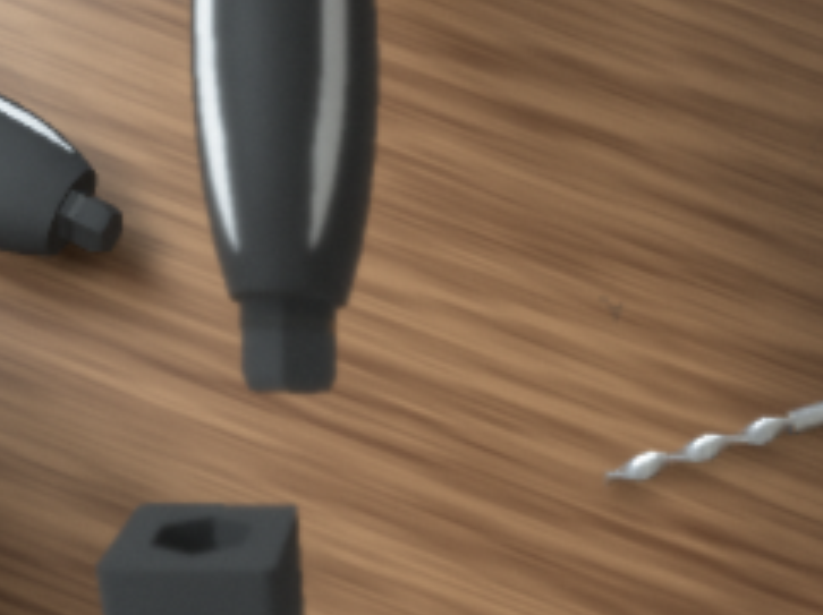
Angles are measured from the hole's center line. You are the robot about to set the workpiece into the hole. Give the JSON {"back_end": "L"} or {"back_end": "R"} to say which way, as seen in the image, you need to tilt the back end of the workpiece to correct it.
{"back_end": "L"}
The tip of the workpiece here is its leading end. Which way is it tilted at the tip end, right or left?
left
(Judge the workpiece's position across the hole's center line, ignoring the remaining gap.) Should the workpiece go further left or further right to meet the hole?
left
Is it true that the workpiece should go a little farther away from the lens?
Yes
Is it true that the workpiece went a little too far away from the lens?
No
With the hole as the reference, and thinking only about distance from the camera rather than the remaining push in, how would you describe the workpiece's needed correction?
Further from the camera
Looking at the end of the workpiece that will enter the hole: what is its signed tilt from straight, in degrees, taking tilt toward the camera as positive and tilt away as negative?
17.0°
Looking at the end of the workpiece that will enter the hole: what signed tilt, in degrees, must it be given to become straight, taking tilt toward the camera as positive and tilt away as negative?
-17.0°
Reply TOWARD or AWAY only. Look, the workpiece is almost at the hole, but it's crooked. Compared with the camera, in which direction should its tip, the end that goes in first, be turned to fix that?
AWAY
